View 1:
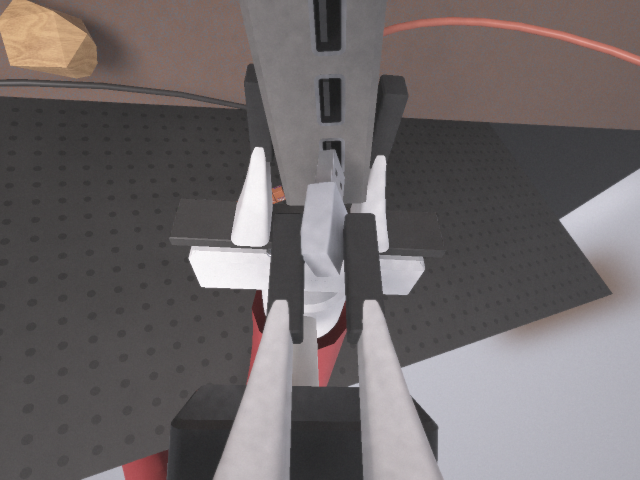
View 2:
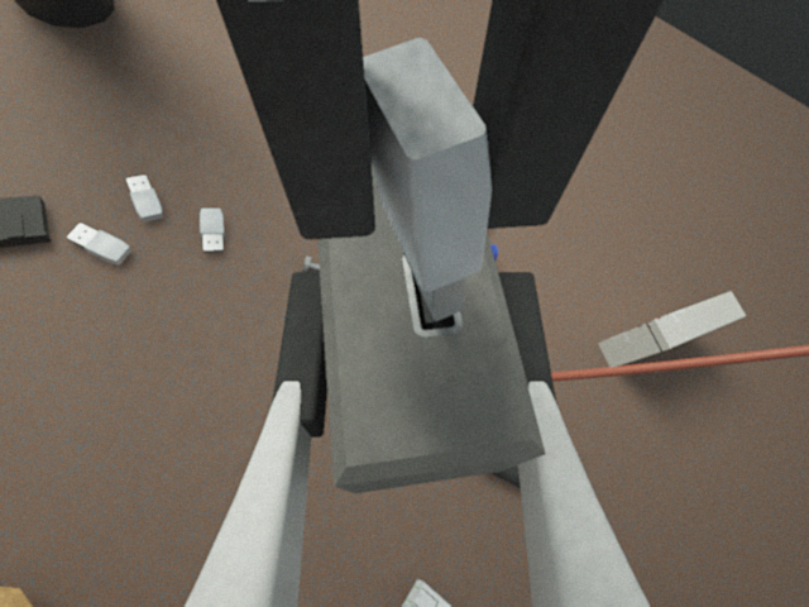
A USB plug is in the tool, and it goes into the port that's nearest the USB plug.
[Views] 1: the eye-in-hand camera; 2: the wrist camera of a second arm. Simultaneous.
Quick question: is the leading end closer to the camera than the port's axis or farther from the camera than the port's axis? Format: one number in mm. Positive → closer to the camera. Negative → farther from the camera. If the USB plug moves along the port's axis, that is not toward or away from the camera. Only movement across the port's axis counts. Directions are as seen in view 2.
0
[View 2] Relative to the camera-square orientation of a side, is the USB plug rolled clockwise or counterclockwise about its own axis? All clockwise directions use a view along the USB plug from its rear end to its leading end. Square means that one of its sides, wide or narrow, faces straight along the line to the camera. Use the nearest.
counterclockwise
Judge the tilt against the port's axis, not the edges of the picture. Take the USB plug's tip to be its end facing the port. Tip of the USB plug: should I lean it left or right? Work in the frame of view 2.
Left.
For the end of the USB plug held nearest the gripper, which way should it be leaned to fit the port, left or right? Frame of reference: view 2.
right
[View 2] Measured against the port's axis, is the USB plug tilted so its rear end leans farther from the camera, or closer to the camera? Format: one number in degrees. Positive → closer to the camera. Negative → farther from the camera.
1
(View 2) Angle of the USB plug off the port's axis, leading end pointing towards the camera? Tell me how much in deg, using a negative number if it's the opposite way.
-1
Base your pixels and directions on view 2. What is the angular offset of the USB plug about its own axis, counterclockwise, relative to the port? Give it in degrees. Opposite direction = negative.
14
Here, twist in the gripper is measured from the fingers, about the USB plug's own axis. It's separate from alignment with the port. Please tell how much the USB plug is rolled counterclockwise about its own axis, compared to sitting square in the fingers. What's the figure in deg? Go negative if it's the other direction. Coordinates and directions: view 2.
17
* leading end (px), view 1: (332, 164)
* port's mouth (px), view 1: (332, 157)
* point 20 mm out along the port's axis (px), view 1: (334, 215)
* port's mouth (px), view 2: (431, 290)
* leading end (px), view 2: (432, 281)
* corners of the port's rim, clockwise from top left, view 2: (408, 256), (441, 252), (456, 326), (421, 331)
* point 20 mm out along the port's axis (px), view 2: (443, 207)
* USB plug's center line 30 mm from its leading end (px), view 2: (419, 112)
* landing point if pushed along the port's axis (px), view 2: (431, 290)
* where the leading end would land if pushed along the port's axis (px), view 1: (332, 157)
